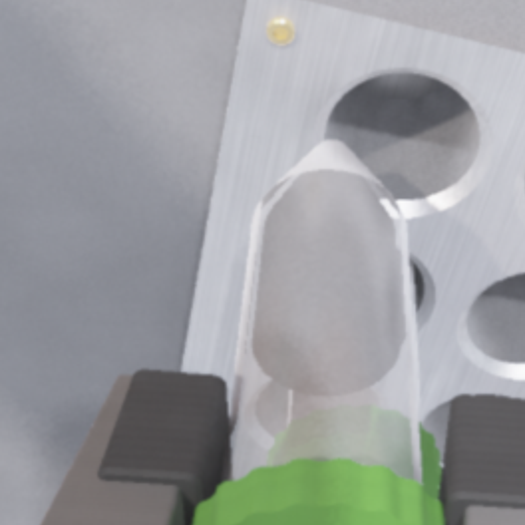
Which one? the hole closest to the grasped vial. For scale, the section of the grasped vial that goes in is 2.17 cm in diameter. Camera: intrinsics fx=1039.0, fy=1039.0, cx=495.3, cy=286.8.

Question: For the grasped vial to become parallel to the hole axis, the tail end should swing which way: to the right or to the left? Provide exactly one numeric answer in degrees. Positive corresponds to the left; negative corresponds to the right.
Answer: 0

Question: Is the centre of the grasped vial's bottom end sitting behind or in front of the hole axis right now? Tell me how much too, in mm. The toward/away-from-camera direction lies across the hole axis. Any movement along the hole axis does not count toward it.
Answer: in front, 3.1 mm

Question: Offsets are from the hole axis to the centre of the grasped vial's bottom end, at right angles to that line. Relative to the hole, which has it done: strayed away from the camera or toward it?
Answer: toward

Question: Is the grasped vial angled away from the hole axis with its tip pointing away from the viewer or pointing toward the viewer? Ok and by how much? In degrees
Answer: away, 1°

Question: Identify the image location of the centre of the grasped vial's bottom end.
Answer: (332, 154)

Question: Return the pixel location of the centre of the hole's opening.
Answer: (403, 147)

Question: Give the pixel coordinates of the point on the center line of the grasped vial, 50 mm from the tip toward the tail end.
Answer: (325, 390)

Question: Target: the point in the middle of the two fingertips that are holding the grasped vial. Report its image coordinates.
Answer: (338, 448)

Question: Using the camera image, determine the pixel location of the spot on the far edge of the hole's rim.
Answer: (402, 208)

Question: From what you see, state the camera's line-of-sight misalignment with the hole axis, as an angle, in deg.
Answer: 35°

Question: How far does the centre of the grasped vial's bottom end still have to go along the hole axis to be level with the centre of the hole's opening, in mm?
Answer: 6.6 mm

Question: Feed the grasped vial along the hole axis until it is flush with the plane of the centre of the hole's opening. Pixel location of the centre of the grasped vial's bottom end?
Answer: (333, 130)
